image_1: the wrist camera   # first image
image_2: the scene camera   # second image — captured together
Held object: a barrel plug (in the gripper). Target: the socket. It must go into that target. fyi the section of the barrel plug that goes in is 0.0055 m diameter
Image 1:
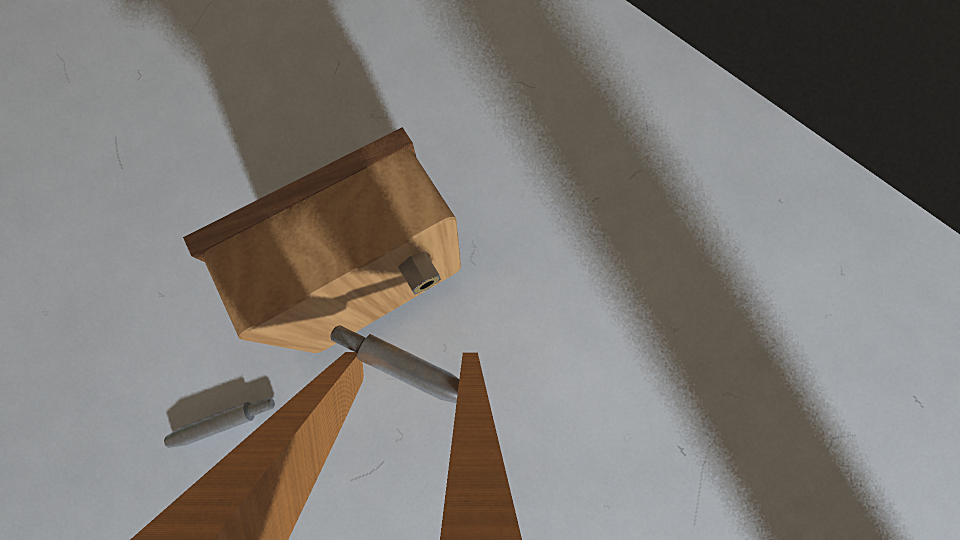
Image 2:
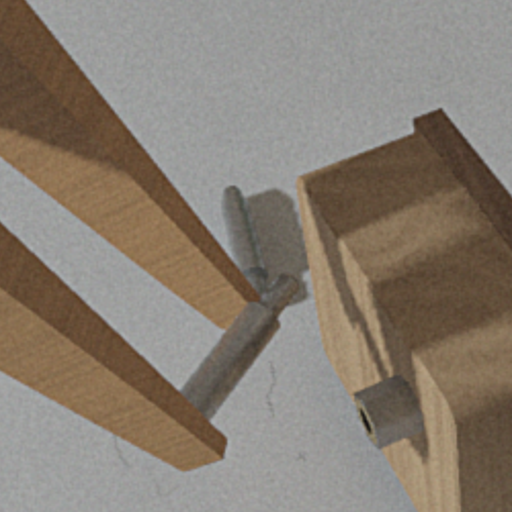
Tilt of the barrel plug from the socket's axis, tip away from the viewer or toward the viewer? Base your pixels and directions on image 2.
Away
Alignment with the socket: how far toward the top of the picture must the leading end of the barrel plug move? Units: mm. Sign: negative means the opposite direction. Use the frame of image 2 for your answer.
-34
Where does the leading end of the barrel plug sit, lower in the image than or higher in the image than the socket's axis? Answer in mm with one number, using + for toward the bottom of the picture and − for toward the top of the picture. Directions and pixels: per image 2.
-34
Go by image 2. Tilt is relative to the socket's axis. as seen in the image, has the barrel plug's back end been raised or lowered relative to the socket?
it's been lowered.
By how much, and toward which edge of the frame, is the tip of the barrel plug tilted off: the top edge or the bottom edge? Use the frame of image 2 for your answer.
29° toward the top edge
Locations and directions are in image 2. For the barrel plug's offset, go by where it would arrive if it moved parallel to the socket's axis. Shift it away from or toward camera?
Toward
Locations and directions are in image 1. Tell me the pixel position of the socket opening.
(426, 284)
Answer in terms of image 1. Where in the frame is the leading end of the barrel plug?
(333, 331)
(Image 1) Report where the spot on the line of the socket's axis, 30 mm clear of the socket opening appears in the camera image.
(469, 355)
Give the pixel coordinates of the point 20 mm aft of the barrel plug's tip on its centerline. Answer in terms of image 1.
(388, 358)
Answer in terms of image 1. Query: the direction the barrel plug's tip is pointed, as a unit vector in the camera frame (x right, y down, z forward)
[-0.90, -0.43, 0.03]
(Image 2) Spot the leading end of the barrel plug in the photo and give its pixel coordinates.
(291, 279)
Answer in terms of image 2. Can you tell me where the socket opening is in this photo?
(366, 421)
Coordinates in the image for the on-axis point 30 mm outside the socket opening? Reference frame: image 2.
(233, 478)
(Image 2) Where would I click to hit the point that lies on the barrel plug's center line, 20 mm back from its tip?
(239, 347)
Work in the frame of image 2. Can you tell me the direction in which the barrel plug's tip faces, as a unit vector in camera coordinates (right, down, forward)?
[0.51, -0.70, 0.50]
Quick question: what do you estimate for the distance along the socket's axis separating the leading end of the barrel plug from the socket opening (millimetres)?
1 mm
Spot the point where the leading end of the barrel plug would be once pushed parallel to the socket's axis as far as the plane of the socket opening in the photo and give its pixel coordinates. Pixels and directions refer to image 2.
(296, 277)
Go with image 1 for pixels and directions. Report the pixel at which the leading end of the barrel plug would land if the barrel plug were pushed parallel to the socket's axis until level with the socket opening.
(332, 328)
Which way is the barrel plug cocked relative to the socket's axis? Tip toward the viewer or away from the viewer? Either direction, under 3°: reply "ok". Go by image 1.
ok
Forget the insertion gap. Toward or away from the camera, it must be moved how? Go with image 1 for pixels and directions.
Away from the camera
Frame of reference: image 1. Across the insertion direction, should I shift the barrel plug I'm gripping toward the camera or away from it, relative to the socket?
I should shift it away from the camera.
